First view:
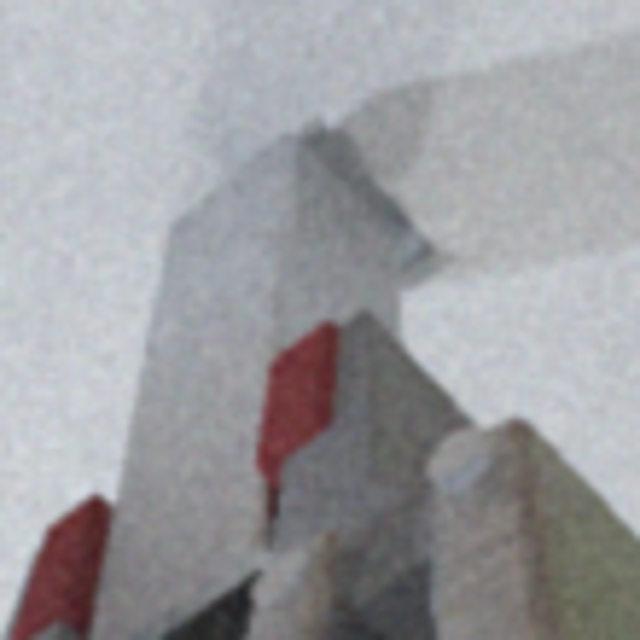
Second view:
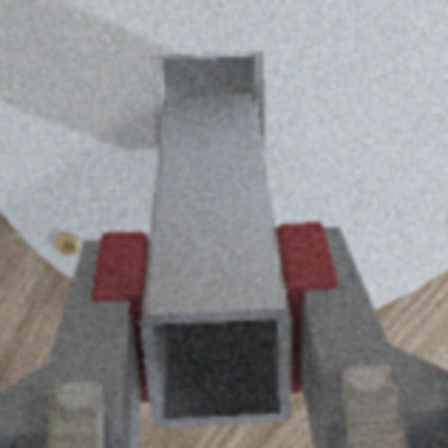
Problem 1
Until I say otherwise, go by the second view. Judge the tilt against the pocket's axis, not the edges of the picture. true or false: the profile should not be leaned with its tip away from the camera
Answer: true
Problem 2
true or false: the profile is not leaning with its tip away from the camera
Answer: false
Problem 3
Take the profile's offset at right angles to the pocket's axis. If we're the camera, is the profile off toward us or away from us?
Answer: away from us
